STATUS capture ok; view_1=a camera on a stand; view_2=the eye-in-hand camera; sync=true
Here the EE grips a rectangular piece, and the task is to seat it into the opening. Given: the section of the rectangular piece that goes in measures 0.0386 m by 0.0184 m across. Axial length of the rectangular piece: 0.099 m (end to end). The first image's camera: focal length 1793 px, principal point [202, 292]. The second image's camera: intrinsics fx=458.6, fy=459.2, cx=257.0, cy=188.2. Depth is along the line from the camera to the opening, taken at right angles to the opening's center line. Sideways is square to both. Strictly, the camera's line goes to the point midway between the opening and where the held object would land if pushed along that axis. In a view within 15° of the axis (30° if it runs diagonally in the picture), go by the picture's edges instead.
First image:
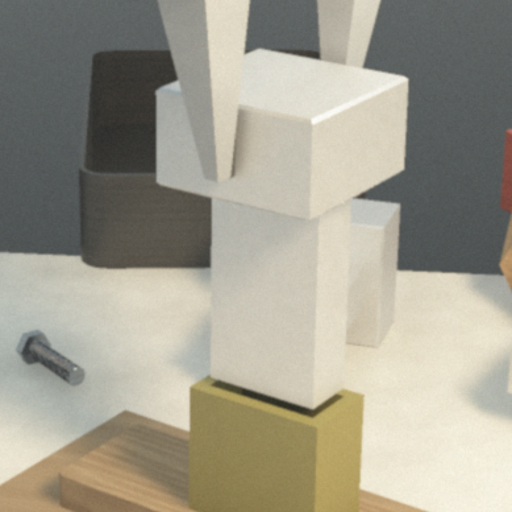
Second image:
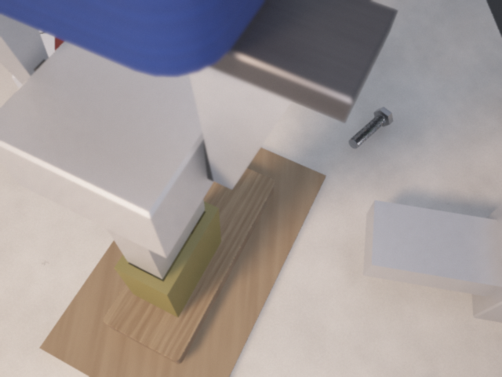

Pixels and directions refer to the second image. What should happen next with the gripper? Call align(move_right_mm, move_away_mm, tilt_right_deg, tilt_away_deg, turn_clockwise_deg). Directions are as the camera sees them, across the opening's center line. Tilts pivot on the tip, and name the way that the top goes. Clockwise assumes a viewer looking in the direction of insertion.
align(0.0, 0.0, 0, 0, 0)
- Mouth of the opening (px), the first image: [276, 390]
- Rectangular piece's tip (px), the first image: [276, 382]
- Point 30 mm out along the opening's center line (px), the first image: [278, 304]
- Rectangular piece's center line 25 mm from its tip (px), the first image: [278, 310]
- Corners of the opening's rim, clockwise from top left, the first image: [209, 385], [242, 365], [344, 396], [312, 418]
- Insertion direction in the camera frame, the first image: [-0.01, 0.92, 0.39]
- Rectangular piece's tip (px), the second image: [167, 234]
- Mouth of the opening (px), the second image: [168, 236]
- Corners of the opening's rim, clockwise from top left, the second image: [172, 195], [206, 211], [163, 281], [128, 263]
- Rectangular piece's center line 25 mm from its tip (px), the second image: [159, 211]
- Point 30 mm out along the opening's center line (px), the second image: [158, 209]
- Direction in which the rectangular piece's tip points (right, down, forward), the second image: [-0.04, 0.47, 0.88]
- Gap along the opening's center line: 3.0 mm
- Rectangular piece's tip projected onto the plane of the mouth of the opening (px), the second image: [168, 236]
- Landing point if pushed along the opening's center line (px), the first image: [276, 390]
